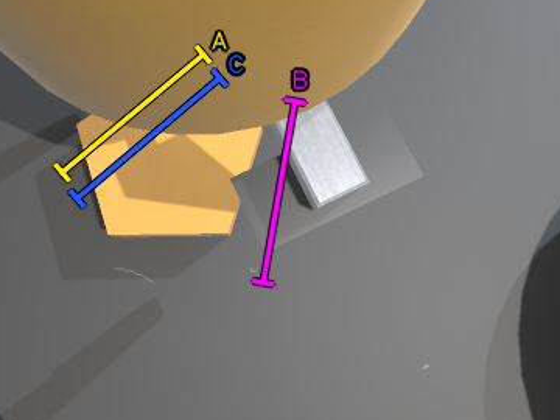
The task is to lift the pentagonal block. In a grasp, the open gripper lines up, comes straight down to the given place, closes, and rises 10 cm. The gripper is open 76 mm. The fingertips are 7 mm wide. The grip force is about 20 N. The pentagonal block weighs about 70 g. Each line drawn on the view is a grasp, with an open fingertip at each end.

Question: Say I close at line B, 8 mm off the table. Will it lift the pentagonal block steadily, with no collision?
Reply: No.
